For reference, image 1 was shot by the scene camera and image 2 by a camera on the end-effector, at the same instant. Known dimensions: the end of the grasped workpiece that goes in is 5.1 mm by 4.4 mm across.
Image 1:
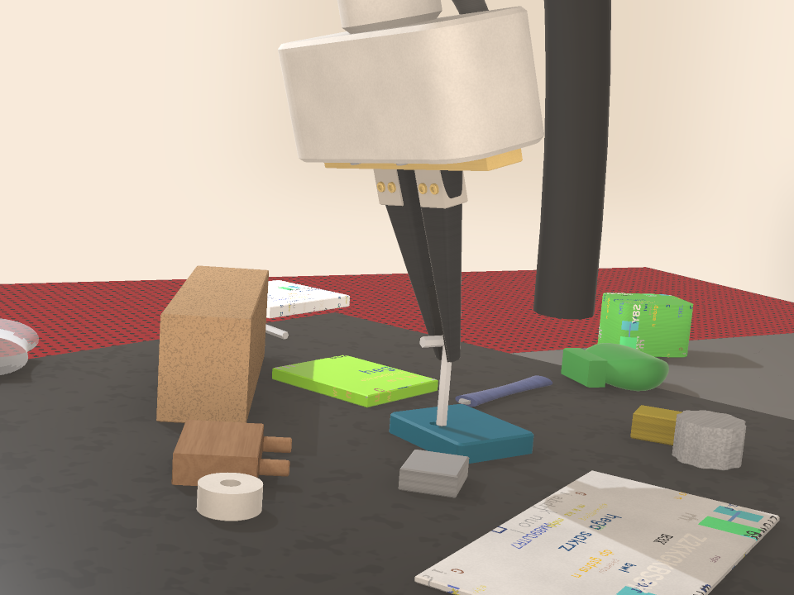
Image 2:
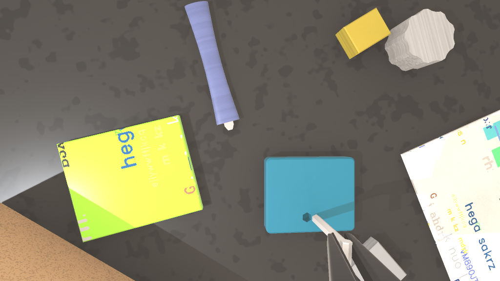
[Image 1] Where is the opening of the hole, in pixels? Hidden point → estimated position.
(435, 423)
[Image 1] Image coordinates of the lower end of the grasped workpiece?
(441, 424)
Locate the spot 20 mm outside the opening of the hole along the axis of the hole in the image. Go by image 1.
(438, 381)
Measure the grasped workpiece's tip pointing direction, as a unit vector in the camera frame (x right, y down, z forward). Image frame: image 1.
[-0.07, 0.98, 0.18]
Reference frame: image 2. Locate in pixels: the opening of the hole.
(306, 217)
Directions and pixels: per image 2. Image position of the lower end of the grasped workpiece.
(315, 218)
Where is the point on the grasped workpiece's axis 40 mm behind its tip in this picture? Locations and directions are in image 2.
(346, 247)
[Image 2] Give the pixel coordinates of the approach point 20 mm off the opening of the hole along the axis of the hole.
(318, 229)
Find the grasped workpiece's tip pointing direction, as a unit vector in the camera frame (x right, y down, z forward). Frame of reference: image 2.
[-0.09, 0.00, 1.00]
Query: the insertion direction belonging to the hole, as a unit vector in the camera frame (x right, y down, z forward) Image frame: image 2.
[-0.09, 0.00, 1.00]
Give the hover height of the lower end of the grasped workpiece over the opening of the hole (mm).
0.9 mm
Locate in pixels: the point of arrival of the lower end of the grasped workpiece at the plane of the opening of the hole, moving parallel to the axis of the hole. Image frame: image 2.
(315, 217)
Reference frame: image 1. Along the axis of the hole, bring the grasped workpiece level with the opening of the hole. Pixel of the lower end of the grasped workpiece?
(441, 426)
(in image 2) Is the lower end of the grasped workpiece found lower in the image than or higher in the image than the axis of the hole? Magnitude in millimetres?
lower, 0.5 mm
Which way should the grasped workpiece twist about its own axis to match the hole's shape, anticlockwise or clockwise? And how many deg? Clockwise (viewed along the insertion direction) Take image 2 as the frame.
Hard to tell from this view: probably between 20° clockwise and 8° anticlockwise. I'd look again from closer, or from another side.
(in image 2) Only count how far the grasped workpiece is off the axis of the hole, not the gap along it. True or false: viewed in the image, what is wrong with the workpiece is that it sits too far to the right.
True
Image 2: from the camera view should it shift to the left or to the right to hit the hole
to the left
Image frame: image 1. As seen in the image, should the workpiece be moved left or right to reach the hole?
Left
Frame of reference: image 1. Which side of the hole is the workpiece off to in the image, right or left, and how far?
Right, 2.8 mm
